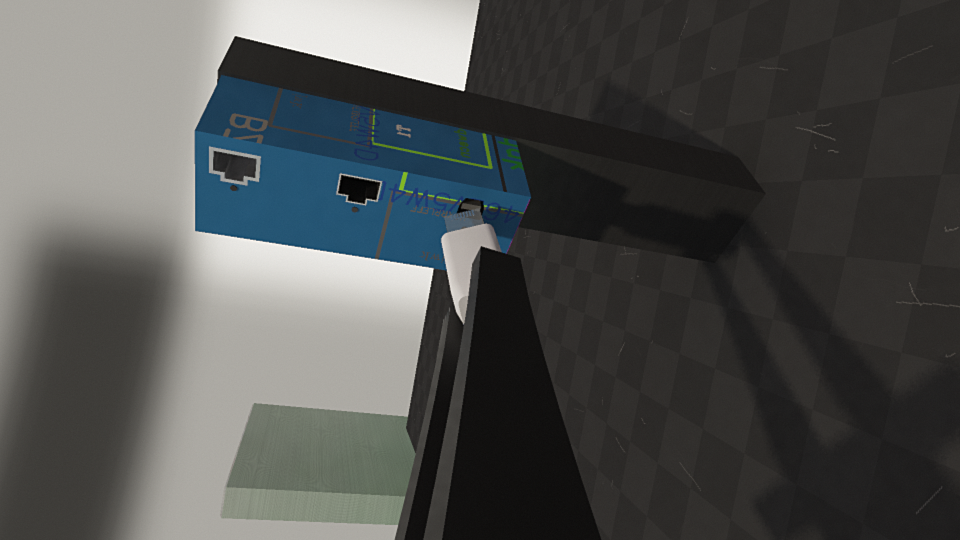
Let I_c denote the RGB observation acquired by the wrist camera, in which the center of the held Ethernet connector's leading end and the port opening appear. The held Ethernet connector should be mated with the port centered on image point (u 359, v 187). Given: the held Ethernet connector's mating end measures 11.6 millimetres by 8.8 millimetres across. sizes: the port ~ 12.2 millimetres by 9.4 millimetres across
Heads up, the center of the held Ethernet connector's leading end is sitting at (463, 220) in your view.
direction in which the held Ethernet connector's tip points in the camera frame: [-0.15, -0.54, 0.83]
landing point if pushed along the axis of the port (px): (462, 209)
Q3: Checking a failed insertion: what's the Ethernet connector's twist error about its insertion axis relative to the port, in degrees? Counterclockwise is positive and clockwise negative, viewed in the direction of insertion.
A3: 26°
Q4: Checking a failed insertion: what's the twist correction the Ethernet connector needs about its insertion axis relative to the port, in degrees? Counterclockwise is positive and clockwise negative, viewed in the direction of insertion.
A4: -26°
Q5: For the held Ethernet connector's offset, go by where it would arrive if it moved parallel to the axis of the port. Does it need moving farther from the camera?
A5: No.
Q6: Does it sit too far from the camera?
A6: Yes.
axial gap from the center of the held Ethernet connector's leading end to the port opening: 6 mm
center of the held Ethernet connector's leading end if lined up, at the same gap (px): (358, 199)
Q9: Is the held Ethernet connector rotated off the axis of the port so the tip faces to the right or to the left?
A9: left
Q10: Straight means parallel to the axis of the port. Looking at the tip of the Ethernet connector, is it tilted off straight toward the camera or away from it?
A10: Away
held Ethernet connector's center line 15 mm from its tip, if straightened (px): (467, 251)
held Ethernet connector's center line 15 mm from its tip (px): (469, 244)
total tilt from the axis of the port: 10°
